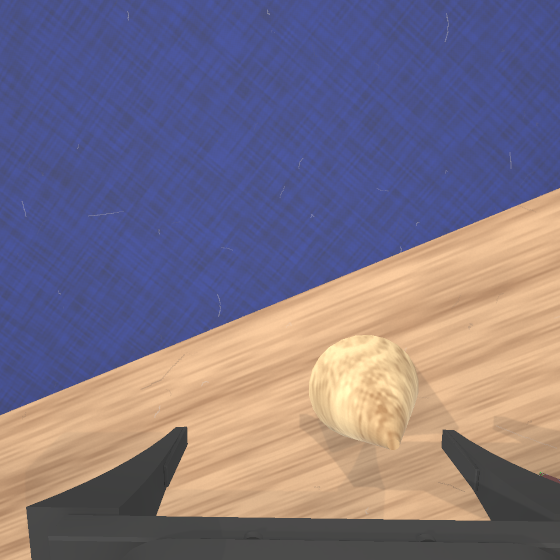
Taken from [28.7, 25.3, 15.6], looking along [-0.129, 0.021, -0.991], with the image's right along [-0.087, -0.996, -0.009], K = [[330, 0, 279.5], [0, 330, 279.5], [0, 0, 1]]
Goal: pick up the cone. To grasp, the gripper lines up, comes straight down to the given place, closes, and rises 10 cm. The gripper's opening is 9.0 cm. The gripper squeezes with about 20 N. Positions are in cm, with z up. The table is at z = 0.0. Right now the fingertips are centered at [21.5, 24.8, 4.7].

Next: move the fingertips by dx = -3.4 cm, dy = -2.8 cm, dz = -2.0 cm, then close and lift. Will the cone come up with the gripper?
No

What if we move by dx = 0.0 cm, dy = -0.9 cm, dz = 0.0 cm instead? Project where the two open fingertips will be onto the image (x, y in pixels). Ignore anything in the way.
[212, 433] and [466, 436]

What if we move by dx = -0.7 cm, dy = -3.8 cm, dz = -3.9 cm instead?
[291, 394] and [482, 396]

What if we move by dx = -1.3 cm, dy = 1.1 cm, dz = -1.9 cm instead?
[177, 440] and [393, 442]

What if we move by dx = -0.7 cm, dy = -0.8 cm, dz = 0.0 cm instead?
[212, 450] and [465, 453]

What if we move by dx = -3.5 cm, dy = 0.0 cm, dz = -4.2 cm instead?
[220, 449] and [402, 452]

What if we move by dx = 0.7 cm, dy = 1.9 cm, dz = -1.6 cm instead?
[149, 399] and [373, 402]

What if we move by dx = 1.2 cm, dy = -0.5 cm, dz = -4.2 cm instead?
[219, 358] and [408, 360]
